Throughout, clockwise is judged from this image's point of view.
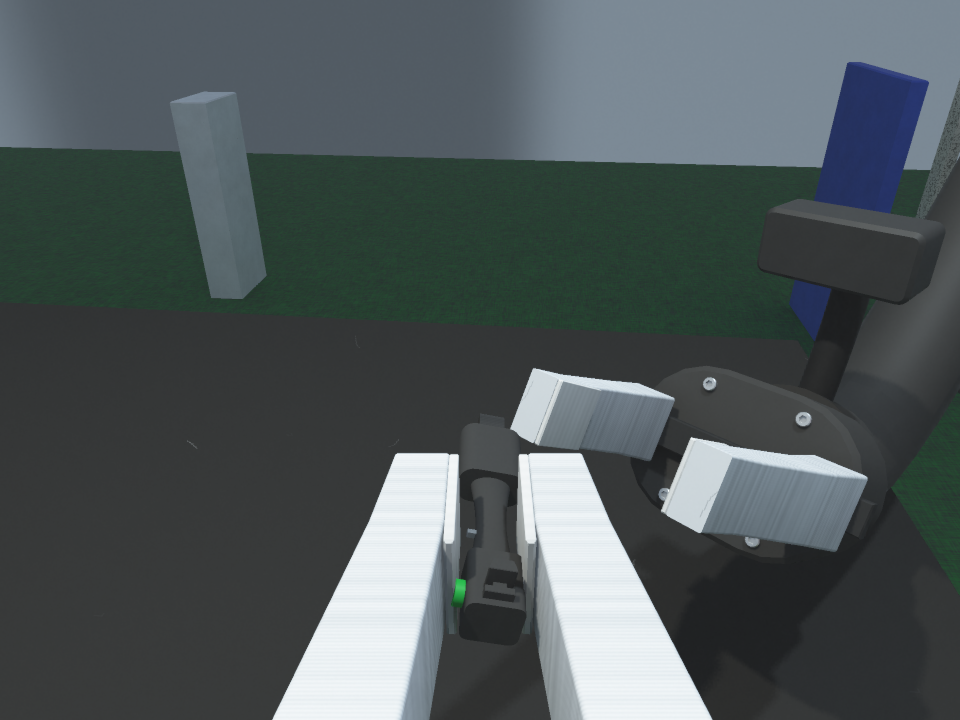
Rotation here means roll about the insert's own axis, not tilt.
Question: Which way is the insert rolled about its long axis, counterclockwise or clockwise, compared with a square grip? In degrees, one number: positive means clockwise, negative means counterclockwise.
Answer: 12
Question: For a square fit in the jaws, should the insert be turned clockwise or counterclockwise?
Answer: Counterclockwise
